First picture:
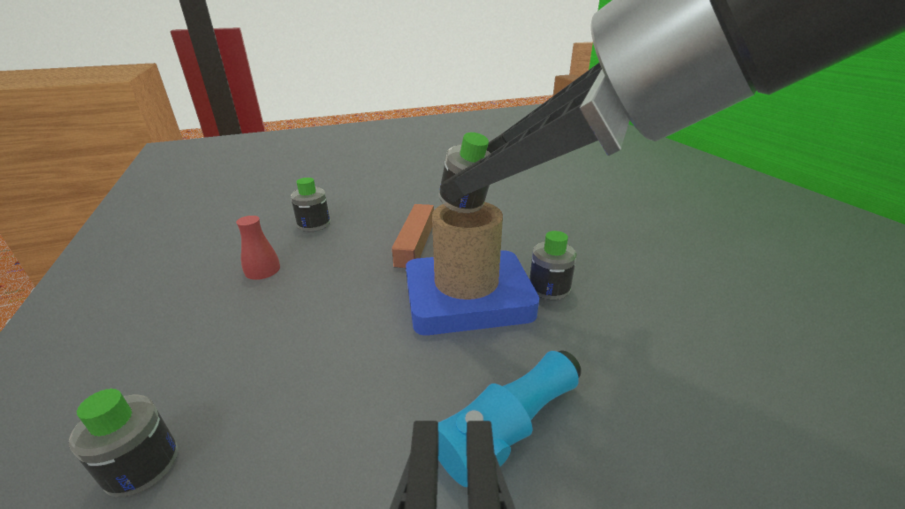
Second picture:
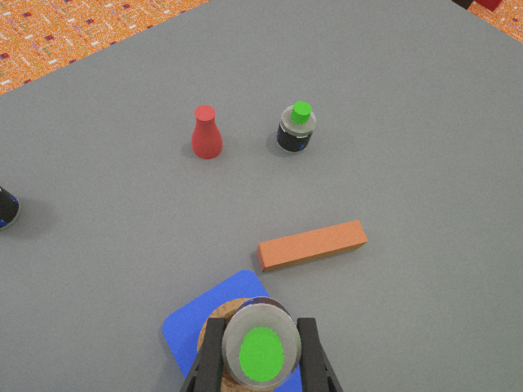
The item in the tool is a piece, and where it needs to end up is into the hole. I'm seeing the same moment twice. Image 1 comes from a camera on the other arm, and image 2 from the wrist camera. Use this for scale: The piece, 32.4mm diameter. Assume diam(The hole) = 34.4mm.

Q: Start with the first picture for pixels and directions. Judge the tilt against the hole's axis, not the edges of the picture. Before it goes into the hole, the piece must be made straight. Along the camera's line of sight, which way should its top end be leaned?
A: Away from the camera

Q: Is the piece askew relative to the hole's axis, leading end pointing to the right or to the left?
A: left

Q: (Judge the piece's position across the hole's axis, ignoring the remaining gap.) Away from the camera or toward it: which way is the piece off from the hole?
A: away

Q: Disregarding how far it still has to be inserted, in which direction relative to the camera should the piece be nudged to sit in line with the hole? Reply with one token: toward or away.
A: toward
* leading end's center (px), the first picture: (460, 200)
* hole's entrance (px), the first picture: (467, 214)
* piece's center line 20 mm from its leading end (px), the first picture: (466, 176)
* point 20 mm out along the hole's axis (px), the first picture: (467, 187)
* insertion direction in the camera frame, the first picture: [0.01, 0.85, 0.53]
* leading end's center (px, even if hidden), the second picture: (261, 328)
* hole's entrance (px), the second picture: (244, 346)
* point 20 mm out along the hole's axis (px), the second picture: (247, 346)
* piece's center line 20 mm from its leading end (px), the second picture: (261, 338)
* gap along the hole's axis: 5.8 mm
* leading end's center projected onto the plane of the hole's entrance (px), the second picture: (260, 329)
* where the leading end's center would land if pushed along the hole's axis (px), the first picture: (460, 207)

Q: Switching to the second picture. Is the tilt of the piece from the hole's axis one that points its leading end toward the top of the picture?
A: yes

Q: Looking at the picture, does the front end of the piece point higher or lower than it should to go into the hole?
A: higher
